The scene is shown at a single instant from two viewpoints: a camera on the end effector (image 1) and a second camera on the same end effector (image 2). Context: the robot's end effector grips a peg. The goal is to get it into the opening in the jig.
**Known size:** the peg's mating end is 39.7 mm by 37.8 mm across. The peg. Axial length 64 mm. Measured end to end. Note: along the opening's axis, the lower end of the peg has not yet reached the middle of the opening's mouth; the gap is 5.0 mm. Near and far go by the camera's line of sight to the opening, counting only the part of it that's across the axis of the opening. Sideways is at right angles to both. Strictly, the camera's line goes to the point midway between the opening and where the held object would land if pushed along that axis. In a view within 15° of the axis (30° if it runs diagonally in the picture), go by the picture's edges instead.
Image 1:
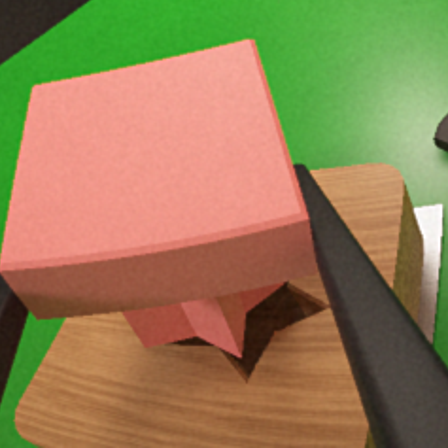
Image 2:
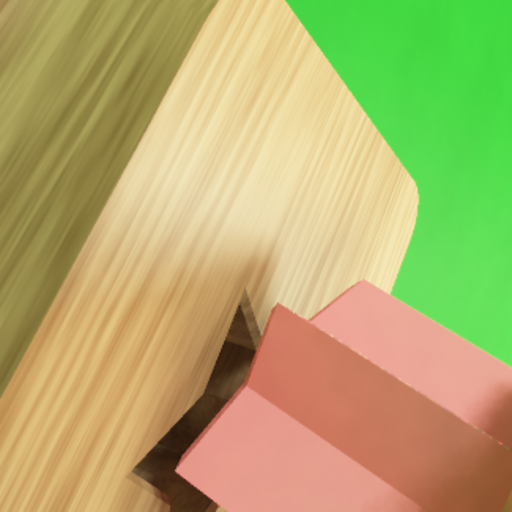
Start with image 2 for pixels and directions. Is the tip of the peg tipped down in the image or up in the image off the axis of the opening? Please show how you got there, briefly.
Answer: Tip at (275,385)
30 mm back along its center line: (433,493)
If it were straight, that would be at (453,446)
The difference has a component of 50.0 px down in the image
At about 7.71 px/mm, that's 50.0 / 7.71 = 6.5 mm
Its back end leans asin(6.5 / 30) = 13° that way, so its tip points up in the image
=> Up

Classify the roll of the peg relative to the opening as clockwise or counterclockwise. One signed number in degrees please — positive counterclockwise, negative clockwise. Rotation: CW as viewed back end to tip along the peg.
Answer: +24

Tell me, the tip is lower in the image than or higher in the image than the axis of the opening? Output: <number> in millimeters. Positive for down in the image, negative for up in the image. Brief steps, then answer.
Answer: Tip at (275,385), opening at (227,431)
Gap along the axis ≈ 5.0 mm
Pushed straight in, it lands at (247,375)
Its miss has a component of 59.6 px up in the image
Scale that way ≈ 7.23 px/mm
Offset = 59.6 / 7.23 = 8.2 mm
=> -8.2

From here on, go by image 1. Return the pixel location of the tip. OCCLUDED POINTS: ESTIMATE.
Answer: (207,301)

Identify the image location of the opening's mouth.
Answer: (244,306)

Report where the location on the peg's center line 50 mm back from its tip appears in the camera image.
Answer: (159,186)

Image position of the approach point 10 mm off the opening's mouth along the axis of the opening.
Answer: (230,288)

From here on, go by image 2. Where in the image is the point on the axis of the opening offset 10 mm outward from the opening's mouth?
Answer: (284,452)

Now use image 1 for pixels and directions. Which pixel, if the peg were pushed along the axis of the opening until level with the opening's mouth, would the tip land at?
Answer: (215,310)

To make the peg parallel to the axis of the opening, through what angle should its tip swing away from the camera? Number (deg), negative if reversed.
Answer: -9

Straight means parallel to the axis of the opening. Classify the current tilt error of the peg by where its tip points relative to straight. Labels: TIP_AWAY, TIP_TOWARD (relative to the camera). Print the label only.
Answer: TIP_AWAY
